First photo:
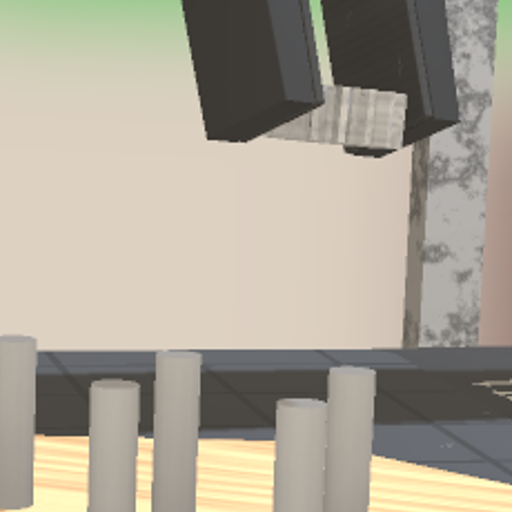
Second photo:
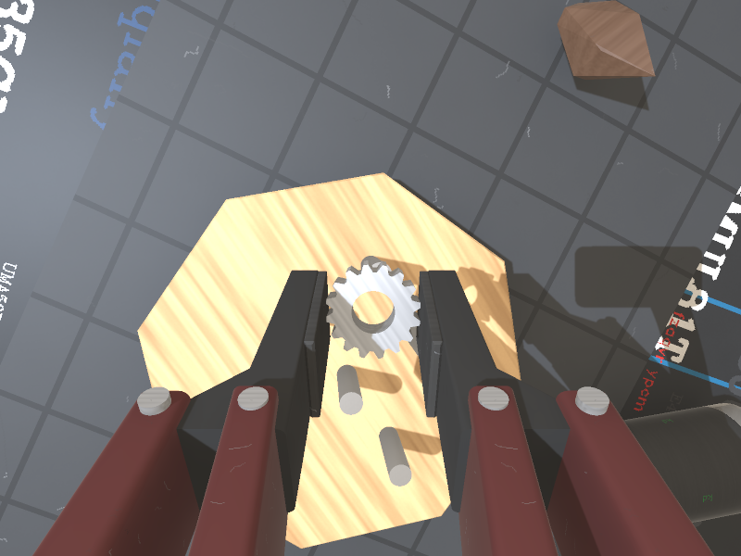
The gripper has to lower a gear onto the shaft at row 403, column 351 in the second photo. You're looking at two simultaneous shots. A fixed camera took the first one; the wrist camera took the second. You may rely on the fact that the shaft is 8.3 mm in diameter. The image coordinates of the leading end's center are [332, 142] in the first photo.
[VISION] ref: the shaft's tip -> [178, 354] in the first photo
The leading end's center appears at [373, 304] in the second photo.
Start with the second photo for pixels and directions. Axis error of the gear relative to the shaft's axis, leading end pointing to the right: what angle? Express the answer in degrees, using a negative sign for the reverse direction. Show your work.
Leading end at [373, 304]
10 mm back along its center line: [373, 313]
If it were straight, that would be at [377, 312]
The difference has a component of 4.7 px to the left
At about 4.29 px/mm, that's 4.7 / 4.29 = 1.1 mm
Its back end leans asin(1.1 / 10) = 6° that way, so its leading end points to the right
So: 6
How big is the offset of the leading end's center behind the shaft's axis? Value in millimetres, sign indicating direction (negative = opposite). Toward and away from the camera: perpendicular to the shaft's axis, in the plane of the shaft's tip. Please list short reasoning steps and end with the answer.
The second photo: leading end at [373, 304], shaft at [351, 403]
The first photo: leading end at [332, 142], shaft at [178, 354]
Let g be the gap along the axis, d the offset away from the second photo's camera, and s the offset to the right in the second photo
s ≈ 13.6 mm
In the second photo it looks -23.0 mm out along the axis: 0.37 g + 0.92 d - 0.1 s = -23.0
In the first photo it looks 35.6 mm out along the axis: 0.98 g + 0.11 d - 0.14 s = 35.6
Solving: g = 42.8 mm, d = -40.8 mm
So: -40.8
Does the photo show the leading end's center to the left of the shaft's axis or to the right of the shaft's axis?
Right
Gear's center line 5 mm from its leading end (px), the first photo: [335, 112]
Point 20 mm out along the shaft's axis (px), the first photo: [182, 246]
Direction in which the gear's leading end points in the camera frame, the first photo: [-0.09, 0.99, 0.08]
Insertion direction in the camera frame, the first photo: [-0.03, 0.99, 0.17]
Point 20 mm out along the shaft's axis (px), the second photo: [354, 427]
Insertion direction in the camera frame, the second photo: [-0.10, -0.12, 0.99]
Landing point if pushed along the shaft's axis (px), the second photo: [360, 283]
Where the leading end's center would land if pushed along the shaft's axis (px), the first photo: [320, 396]
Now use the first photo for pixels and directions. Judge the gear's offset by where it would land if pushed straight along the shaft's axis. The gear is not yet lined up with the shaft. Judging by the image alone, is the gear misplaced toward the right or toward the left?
Toward the right
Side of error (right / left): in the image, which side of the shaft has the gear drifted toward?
Right
